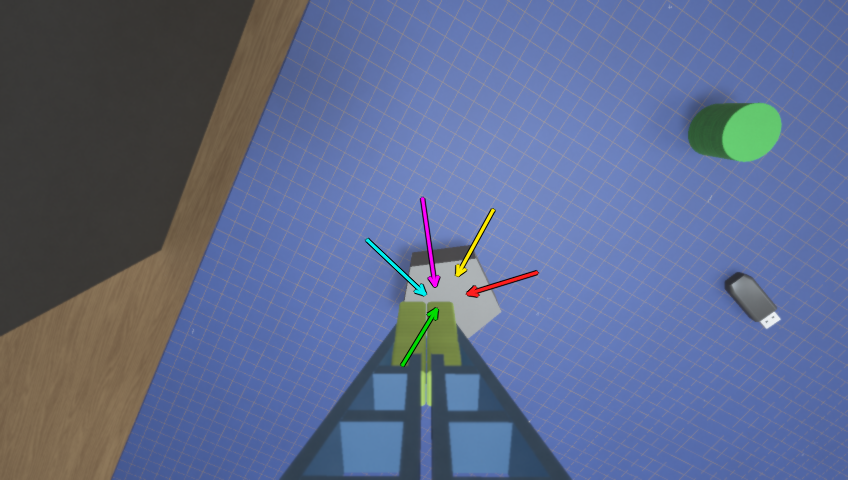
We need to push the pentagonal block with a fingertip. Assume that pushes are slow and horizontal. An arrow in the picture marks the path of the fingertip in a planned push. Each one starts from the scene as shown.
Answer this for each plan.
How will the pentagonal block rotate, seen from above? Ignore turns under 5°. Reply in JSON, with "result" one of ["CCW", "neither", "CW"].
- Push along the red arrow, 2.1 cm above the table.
{"result": "neither"}
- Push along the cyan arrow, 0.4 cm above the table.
{"result": "CCW"}
